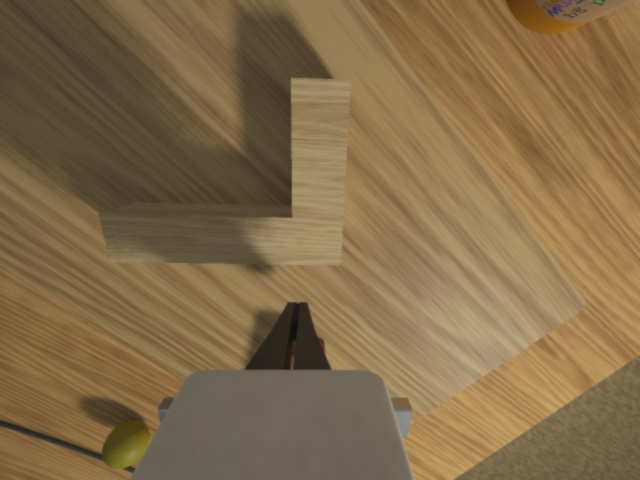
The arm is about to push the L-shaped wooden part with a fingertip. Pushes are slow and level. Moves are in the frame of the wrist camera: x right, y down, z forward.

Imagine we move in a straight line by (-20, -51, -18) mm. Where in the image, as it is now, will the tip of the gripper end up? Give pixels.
(260, 230)

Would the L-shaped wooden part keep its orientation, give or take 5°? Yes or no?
Yes

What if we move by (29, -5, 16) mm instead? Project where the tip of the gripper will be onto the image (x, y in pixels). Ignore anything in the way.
(341, 298)

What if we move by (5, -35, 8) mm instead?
(306, 256)

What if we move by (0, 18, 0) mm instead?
(297, 338)

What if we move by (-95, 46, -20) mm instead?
(128, 401)

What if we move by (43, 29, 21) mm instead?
(359, 343)

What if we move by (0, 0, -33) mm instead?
(292, 328)

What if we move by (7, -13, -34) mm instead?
(305, 302)
